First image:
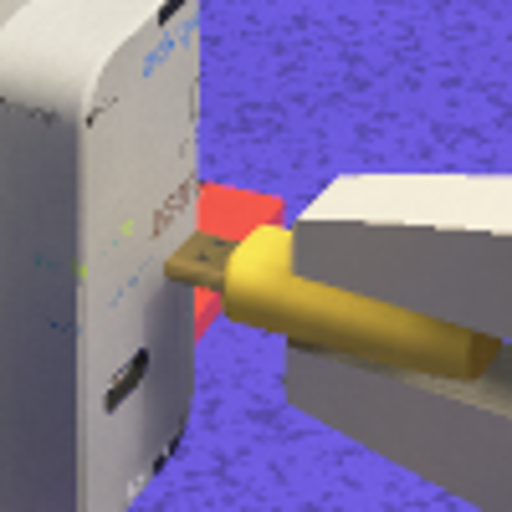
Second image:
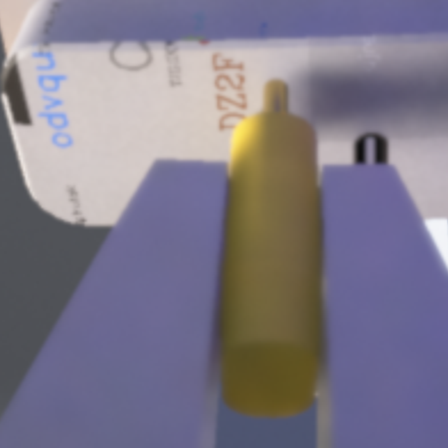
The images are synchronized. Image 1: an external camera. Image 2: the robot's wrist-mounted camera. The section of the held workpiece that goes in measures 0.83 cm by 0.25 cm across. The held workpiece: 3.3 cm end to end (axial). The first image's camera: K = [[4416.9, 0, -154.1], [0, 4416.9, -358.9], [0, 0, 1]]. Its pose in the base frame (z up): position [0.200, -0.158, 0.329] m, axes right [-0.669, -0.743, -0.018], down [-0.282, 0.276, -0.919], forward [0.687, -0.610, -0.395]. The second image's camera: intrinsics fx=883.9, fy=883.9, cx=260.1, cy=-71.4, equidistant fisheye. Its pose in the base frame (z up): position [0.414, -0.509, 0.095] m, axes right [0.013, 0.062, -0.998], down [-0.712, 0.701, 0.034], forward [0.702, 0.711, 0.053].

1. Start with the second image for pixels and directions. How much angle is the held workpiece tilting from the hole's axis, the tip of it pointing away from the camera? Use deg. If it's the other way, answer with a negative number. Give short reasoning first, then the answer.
If it were straight, the held workpiece would be seen about 39° from end-on
It's seen about 39° from end-on
Its rear end leans 39 - 39 = 0°
Final answer: 0
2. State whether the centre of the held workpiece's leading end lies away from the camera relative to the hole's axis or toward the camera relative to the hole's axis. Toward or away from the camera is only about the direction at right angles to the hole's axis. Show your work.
The second image: tip at [275, 110], hole at [370, 166]
The first image: tip at [180, 253], hole at [126, 379]
Let g be the gap along the axis, d the offset away from the second image's camera, and s the offset to the right in the second image
s ≈ -9.7 mm
In the second image it looks -6.6 mm out along the axis: 0.67 g + 0.74 d + 0.05 s = -6.6
In the first image it looks 1.9 mm out along the axis: 0.93 g - 0.29 d + 0.22 s = 1.9
Solving: g = 1.4 mm, d = -9.5 mm
Final answer: toward
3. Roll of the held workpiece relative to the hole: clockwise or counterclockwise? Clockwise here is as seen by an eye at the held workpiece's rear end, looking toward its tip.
clockwise
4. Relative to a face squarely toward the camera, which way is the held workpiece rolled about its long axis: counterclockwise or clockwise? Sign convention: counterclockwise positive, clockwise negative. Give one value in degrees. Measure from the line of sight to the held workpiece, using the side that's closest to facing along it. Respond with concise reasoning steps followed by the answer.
Across its tip, its midline runs from [262, 109] to [287, 110]
Square to the camera, that would run from [262, 109] to [287, 110]
So it's rolled about 0°
Final answer: 0
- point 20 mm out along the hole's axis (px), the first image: [312, 432]
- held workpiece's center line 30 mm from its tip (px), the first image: [462, 330]
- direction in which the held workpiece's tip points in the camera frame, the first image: [-0.87, -0.18, 0.45]
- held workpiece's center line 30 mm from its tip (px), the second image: [269, 353]
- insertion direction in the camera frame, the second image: [0.03, -0.45, 0.89]
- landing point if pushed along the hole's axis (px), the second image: [275, 102]
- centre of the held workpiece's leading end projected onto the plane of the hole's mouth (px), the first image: [168, 250]
